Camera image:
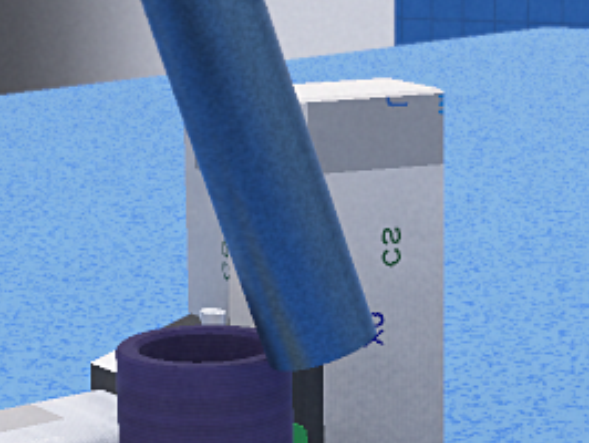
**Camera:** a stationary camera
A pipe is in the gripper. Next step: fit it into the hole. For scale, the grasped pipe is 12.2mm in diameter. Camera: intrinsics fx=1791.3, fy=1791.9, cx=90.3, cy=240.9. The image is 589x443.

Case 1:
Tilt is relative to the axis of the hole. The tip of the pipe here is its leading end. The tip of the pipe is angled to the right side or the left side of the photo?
It is angled to the right side.
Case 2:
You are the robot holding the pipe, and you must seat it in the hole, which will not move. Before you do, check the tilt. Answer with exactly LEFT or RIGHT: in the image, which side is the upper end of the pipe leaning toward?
LEFT
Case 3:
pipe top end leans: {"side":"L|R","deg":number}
{"side":"L","deg":18}
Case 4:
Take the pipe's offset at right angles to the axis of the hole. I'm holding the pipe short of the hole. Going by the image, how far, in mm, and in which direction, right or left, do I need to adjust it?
13.2 mm, left
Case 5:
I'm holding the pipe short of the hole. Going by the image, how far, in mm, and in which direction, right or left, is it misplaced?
13.2 mm, right
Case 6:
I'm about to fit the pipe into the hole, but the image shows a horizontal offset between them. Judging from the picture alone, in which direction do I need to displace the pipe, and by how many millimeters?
Left, 13.2 mm.
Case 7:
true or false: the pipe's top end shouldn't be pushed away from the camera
false
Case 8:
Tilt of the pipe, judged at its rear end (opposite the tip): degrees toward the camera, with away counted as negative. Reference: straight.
3°
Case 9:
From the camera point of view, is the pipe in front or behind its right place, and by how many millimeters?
In front, 10.1 mm
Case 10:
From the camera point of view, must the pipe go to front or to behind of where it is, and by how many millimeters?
To behind, 10.1 mm
